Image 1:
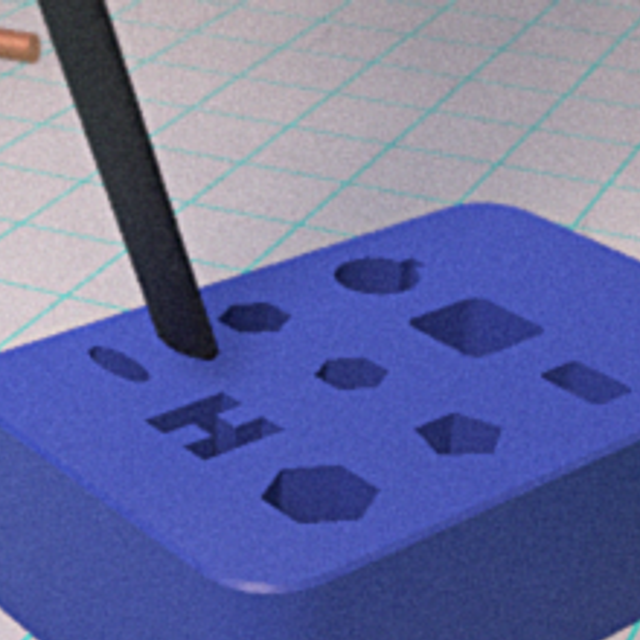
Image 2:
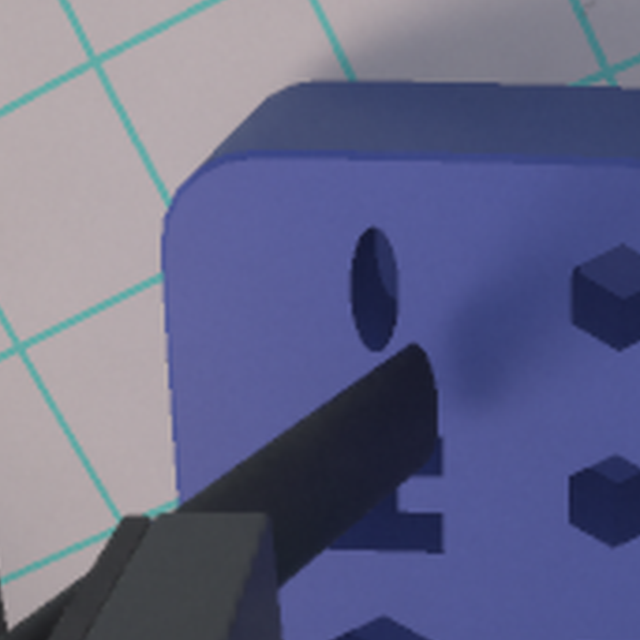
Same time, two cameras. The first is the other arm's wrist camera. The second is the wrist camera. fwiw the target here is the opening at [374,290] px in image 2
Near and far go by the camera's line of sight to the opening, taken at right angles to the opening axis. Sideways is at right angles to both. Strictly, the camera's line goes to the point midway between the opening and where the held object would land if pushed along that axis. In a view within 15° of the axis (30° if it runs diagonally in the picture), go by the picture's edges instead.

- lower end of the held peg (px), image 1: (188, 345)
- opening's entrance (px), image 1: (118, 364)
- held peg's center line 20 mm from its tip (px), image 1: (143, 212)
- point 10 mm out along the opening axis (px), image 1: (114, 293)
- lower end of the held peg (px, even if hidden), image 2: (419, 402)
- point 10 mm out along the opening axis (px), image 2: (357, 324)
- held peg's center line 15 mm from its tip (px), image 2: (348, 458)
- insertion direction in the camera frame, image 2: [-0.01, -0.44, 0.90]
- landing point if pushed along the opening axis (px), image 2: (426, 384)
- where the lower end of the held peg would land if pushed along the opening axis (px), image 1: (189, 379)

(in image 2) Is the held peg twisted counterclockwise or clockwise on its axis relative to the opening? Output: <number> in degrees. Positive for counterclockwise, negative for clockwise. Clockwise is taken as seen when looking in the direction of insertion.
+2

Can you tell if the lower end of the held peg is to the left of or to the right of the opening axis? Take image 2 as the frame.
right

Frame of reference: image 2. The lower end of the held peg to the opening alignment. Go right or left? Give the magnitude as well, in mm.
8 mm left

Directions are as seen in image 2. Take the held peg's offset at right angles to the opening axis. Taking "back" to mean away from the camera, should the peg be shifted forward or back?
forward

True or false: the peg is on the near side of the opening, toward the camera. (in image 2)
False

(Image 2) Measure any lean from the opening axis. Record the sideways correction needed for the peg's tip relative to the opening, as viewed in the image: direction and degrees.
Left, 17°

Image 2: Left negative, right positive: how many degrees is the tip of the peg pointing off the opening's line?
17°

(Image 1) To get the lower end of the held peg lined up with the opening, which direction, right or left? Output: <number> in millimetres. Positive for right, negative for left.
-10

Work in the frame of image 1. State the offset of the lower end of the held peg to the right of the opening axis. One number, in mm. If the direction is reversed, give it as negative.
+10
